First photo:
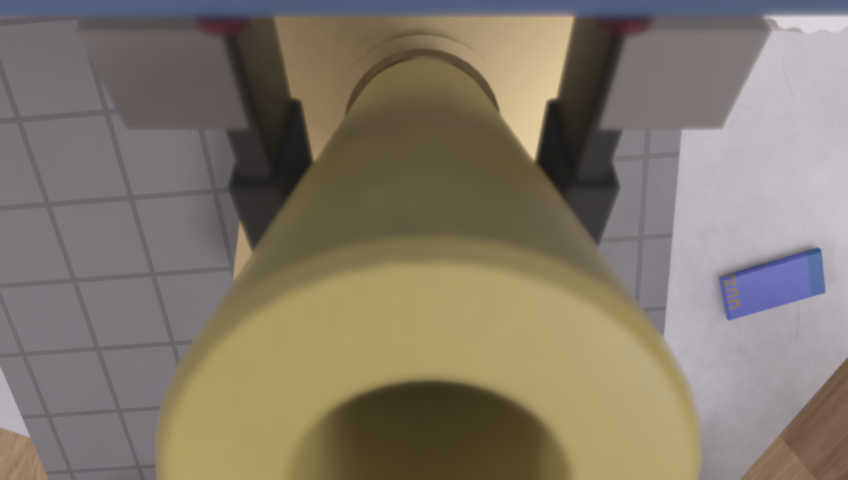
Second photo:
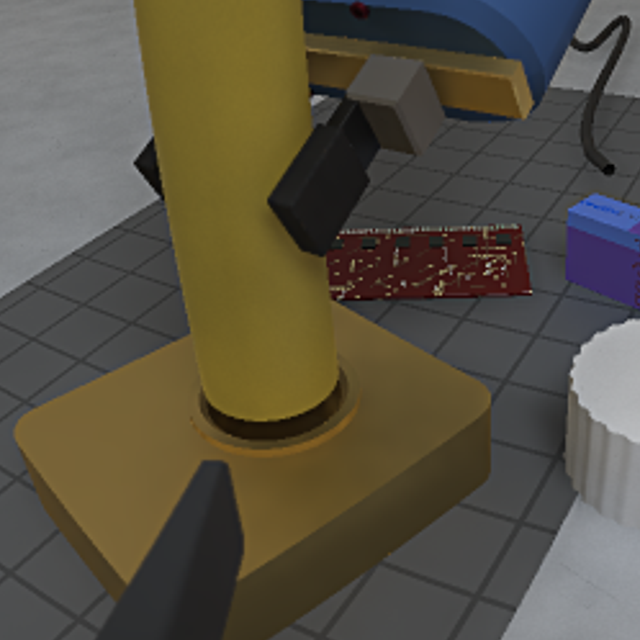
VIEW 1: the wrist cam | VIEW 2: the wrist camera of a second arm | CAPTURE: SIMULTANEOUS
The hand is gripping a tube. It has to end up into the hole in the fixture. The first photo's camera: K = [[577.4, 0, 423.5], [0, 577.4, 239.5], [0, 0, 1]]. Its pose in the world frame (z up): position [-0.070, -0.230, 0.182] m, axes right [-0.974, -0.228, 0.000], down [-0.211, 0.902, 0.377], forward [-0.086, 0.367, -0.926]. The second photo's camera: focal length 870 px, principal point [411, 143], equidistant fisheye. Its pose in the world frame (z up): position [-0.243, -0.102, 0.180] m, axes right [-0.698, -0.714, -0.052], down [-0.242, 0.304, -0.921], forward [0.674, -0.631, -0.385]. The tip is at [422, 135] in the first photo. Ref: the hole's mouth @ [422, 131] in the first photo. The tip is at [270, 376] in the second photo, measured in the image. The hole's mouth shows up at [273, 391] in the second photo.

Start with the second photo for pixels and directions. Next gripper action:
It's lined up and straight, so guide it straight in.
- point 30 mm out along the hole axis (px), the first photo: [422, 159]
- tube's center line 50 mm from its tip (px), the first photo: [423, 194]
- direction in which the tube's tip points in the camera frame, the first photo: [-0.01, -0.38, 0.93]
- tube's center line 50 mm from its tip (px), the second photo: [244, 215]
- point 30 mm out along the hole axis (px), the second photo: [257, 301]
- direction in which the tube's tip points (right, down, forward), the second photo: [0.05, 0.92, 0.39]
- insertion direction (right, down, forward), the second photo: [0.05, 0.92, 0.39]
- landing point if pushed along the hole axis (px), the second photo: [272, 391]
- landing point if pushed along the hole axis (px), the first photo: [422, 131]
